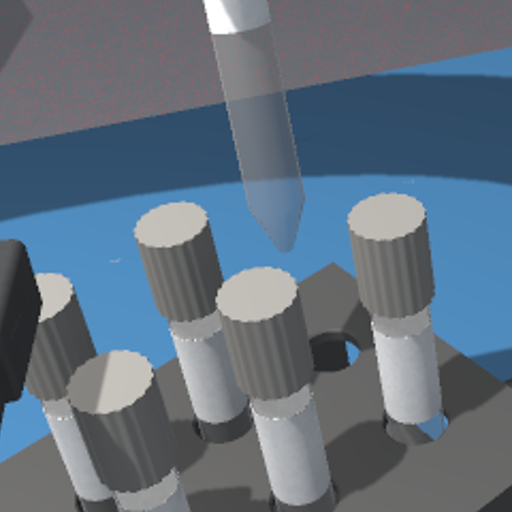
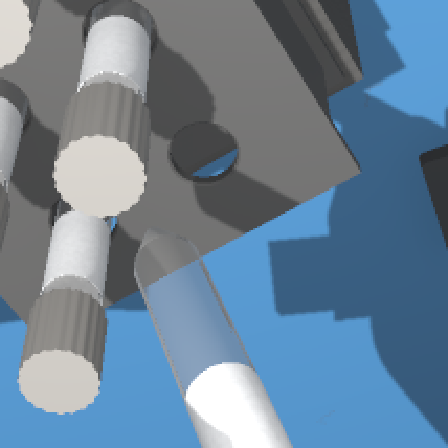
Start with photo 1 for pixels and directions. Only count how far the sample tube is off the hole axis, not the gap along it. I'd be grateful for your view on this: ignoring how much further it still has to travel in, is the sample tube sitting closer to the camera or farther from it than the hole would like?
closer
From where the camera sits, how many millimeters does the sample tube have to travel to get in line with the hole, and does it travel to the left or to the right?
3.5 mm, to the right
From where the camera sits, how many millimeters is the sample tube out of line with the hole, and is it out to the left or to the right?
3.5 mm, to the left
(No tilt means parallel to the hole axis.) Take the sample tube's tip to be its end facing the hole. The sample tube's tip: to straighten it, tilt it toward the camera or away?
Away, by 15°.
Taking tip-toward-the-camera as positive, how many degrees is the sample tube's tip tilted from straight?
15 degrees
